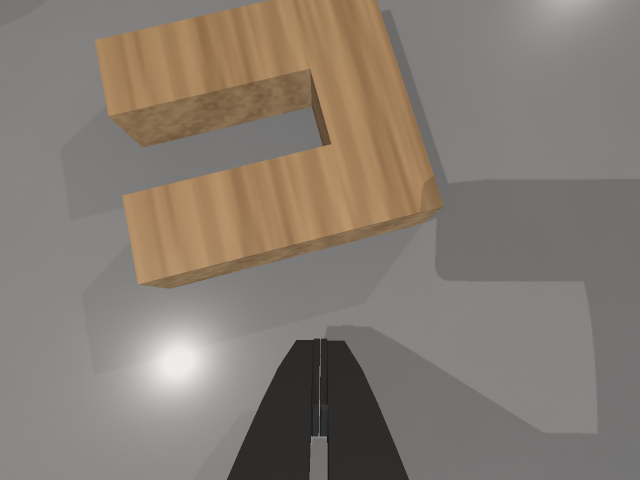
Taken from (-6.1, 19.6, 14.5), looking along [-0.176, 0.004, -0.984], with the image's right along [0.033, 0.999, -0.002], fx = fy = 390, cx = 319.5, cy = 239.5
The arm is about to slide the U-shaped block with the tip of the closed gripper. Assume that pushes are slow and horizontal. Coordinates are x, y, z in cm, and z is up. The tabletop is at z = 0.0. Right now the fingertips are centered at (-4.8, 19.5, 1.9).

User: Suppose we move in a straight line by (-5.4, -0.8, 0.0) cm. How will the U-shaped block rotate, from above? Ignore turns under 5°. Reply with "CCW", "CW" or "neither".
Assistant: neither

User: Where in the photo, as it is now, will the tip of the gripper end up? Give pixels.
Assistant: (290, 186)
